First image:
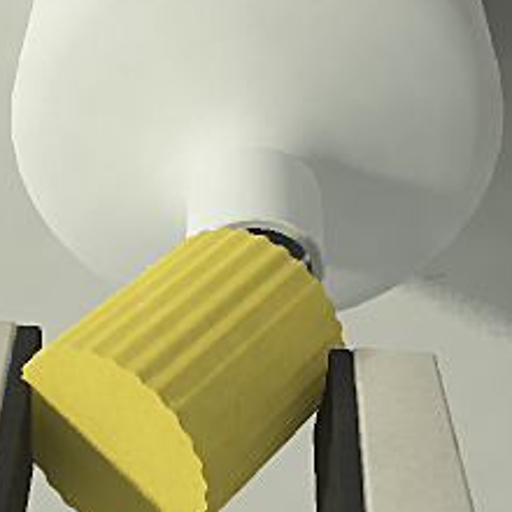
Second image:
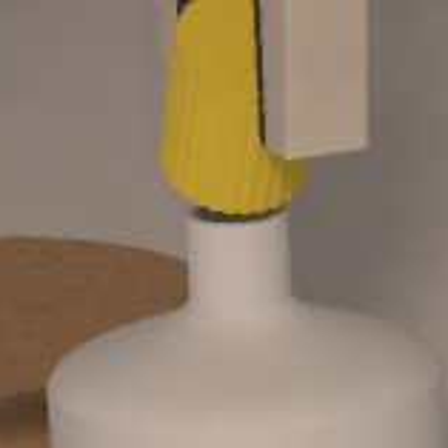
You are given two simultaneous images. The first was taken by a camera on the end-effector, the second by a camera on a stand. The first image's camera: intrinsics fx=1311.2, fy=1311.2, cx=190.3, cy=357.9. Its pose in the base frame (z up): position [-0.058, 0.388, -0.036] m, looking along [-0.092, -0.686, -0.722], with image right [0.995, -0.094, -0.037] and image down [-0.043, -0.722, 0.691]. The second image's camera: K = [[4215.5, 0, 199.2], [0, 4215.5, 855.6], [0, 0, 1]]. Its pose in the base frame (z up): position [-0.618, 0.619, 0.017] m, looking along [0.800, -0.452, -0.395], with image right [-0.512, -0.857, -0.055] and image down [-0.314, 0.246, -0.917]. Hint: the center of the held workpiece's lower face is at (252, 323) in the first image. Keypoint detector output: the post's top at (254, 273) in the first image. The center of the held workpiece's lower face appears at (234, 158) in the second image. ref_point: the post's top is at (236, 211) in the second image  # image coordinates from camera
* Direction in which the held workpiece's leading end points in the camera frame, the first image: [0.57, -0.50, 0.65]
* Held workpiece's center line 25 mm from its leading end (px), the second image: (252, 42)
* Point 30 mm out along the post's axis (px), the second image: (225, 19)

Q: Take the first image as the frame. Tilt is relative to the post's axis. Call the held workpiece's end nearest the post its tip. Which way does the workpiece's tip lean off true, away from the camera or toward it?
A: Away
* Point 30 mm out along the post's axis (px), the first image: (254, 472)
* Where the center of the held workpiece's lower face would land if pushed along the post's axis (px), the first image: (252, 274)
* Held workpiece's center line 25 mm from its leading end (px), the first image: (112, 447)
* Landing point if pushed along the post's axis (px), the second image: (236, 211)

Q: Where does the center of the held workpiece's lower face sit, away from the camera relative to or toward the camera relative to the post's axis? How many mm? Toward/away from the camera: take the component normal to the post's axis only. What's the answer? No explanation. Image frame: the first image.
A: 0.0 mm

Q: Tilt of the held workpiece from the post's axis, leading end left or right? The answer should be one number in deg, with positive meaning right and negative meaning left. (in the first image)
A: 32

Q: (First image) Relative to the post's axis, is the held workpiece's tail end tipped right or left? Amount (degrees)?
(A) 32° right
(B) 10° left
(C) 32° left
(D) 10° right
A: C
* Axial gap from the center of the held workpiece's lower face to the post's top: 8.4 mm
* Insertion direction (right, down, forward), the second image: [0.05, 0.92, 0.39]
